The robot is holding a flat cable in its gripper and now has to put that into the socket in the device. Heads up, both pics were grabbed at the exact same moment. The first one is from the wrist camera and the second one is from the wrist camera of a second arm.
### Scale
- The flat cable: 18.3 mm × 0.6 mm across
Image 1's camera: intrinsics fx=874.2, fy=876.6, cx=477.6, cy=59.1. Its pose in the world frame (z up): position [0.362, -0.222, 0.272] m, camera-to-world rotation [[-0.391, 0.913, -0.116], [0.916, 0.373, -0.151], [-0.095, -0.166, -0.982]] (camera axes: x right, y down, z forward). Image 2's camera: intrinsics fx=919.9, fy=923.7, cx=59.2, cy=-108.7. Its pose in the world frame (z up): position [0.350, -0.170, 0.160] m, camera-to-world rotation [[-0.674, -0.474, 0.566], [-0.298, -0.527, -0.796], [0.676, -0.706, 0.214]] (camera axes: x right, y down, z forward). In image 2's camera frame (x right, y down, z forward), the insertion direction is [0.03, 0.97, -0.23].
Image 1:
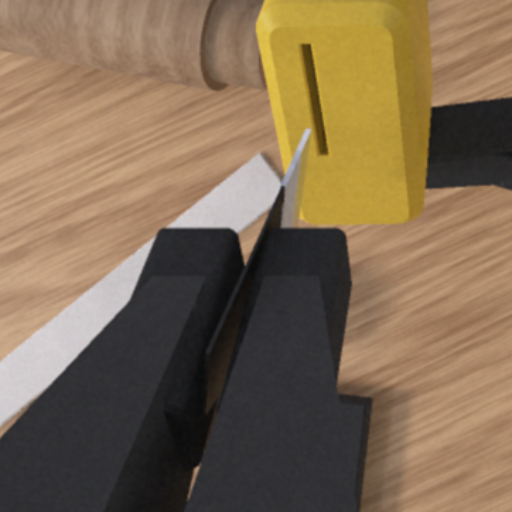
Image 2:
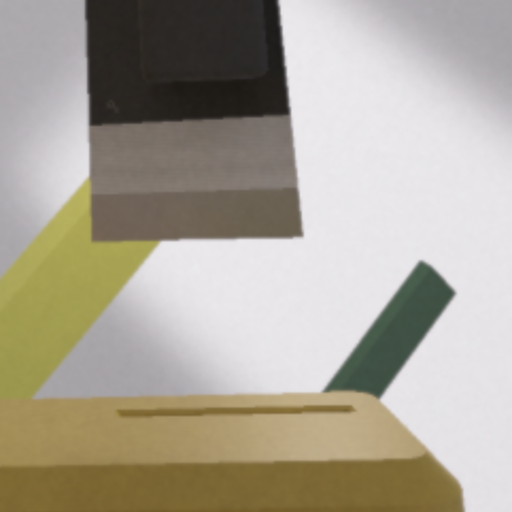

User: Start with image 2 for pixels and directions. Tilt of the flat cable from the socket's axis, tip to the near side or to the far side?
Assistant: near side
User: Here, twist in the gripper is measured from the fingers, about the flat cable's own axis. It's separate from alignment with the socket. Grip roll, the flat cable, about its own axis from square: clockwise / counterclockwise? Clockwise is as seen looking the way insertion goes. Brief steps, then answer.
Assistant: Across its tip, its midline runs from [94, 242] to [301, 238]
Square in the fingers, that would run from [91, 242] to [300, 238]
So it's rolled about 12° clockwise
=> clockwise
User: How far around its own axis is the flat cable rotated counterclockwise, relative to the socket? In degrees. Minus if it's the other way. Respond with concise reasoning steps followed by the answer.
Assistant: Across its tip, its midline runs from [94, 242] to [301, 238]
Matched to the socket, that would run from [91, 242] to [300, 238]
So it's rolled about 14° clockwise
=> -14
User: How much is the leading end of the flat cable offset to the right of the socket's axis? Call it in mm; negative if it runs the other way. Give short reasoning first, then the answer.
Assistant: Tip at [195, 240], socket at [234, 411]
Gap along the axis ≈ 13.4 mm
Pushed straight in, it lands at [205, 411]
Its miss has a component of 28.7 px left
Scale that way ≈ 12.21 px/mm
Offset = 28.7 / 12.21 = 2.4 mm
=> -2.4
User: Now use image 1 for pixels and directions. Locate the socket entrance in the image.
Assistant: [315, 103]
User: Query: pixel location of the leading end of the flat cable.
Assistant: [301, 183]
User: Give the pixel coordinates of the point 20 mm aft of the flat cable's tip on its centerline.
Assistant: [247, 310]
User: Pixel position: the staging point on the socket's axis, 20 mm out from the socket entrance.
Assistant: [289, 207]
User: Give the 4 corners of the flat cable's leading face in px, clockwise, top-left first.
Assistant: [306, 129], [311, 130], [297, 232], [292, 231]
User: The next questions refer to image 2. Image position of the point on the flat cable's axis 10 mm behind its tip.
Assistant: [187, 121]
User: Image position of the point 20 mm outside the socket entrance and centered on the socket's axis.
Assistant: [217, 159]
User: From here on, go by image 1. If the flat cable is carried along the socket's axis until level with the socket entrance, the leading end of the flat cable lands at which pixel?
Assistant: [317, 117]
